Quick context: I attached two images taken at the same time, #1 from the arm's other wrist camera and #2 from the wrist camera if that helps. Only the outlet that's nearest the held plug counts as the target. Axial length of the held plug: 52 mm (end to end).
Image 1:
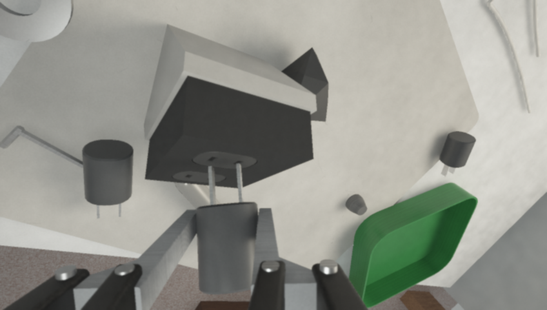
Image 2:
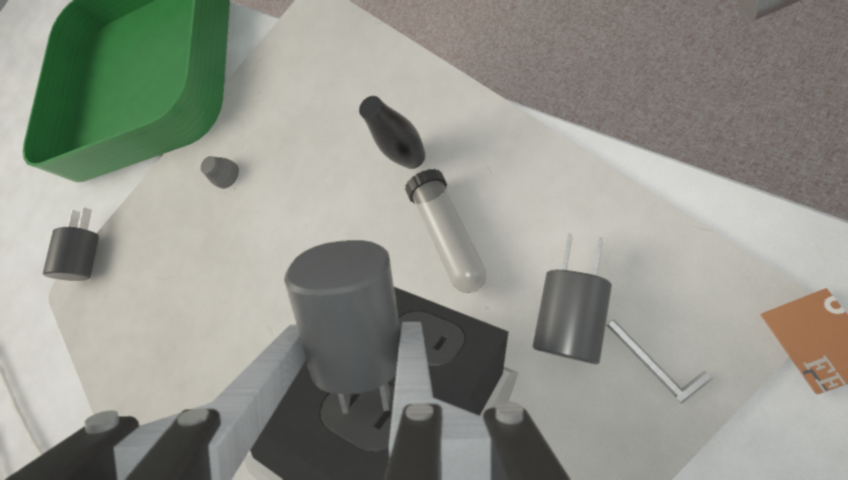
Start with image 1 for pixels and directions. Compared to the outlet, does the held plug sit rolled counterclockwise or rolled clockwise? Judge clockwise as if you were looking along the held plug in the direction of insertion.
Counterclockwise
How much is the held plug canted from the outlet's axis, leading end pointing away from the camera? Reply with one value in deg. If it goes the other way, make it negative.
-5
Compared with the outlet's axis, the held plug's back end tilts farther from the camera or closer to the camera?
Farther
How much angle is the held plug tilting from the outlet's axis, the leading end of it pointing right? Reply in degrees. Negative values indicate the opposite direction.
-5
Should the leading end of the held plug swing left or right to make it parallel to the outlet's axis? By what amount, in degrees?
5 degrees right
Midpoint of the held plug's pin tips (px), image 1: (224, 165)
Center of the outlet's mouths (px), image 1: (225, 161)
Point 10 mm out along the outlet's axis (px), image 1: (224, 182)
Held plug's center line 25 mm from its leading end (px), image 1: (228, 220)
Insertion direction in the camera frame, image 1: [-0.02, -0.95, 0.31]
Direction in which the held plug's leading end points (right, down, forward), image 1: [-0.10, -0.97, 0.21]
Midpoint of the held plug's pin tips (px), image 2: (366, 404)
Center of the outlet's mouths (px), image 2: (366, 409)
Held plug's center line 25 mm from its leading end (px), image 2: (354, 343)
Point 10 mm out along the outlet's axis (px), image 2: (364, 388)
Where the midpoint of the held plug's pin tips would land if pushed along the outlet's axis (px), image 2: (367, 408)
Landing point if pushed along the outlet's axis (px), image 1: (225, 161)
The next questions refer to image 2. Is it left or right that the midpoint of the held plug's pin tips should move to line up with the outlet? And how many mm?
0 mm
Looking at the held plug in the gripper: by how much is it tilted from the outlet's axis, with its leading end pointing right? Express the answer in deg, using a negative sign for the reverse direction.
+3
